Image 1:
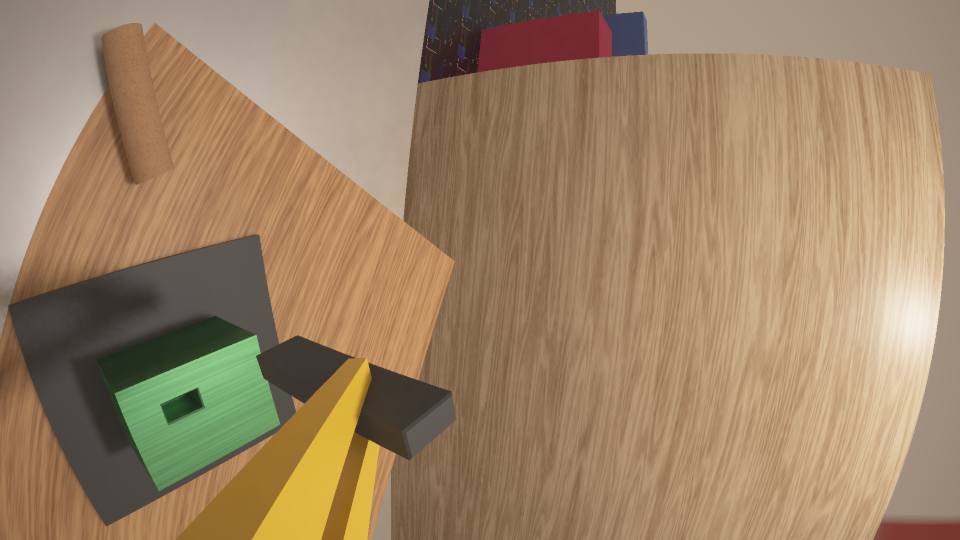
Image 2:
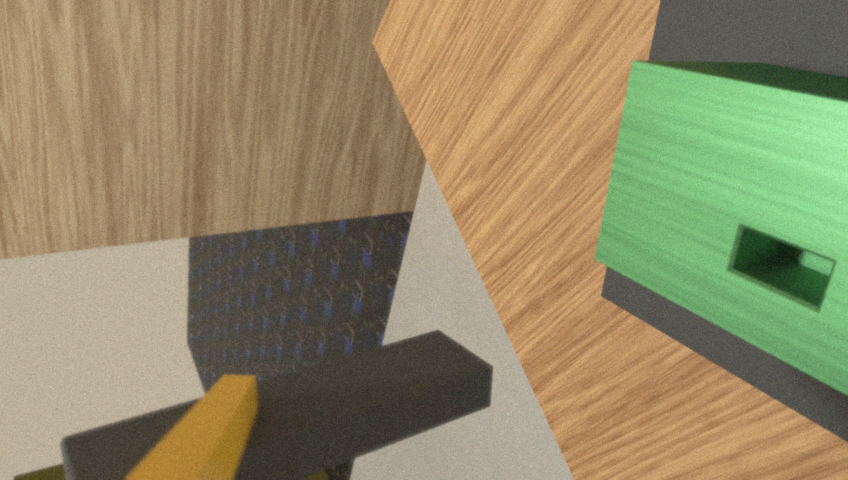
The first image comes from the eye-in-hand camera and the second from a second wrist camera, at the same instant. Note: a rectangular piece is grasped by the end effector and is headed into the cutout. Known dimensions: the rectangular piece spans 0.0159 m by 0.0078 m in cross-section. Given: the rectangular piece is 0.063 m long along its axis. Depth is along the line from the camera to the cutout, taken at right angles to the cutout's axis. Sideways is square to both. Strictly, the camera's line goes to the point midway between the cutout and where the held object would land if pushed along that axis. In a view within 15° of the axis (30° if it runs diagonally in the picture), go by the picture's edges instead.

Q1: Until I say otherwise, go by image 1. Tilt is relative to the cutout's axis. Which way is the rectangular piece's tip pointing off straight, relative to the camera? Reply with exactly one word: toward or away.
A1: away

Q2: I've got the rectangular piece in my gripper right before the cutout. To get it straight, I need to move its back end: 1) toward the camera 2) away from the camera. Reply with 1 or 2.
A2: 2

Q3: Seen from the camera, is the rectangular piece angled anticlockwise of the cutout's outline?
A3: Yes

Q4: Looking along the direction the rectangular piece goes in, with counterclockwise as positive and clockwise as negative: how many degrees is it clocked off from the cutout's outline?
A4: 4°

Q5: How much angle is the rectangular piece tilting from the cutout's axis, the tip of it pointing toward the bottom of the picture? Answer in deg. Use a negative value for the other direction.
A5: -2

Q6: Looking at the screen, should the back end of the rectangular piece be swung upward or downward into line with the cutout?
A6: upward

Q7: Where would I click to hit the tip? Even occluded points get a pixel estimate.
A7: (279, 355)

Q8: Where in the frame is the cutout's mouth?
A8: (183, 406)

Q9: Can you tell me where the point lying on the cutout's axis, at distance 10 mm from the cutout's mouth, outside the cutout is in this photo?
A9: (192, 415)

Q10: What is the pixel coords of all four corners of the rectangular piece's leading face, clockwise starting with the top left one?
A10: (257, 356), (295, 336), (301, 355), (263, 375)

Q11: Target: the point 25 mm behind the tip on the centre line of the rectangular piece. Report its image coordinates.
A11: (324, 378)

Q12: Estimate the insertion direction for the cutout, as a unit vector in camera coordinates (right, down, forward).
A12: [-0.85, -0.10, 0.52]

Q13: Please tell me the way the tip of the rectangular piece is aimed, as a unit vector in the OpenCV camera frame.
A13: [-0.82, -0.09, 0.57]

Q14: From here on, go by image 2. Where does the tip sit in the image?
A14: (465, 365)

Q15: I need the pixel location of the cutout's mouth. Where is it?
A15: (777, 266)

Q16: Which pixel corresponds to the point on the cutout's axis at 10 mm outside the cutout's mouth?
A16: (741, 274)

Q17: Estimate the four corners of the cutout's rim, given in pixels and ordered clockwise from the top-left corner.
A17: (741, 227), (831, 262), (816, 308), (730, 268)

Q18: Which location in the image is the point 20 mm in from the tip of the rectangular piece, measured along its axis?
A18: (368, 397)

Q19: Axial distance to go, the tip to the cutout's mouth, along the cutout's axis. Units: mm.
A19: 44.2 mm

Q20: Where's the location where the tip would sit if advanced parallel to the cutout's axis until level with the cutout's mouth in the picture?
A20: (636, 320)

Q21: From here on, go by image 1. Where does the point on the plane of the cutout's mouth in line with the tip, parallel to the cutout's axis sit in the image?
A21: (221, 327)
